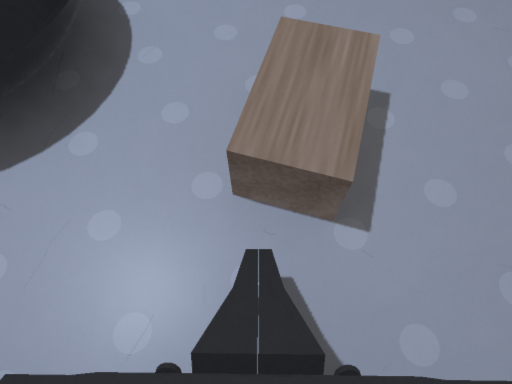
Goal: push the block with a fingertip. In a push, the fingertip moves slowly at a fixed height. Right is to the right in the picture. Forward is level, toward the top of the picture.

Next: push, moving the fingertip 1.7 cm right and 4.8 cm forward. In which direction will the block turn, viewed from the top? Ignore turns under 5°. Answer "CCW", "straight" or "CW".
straight
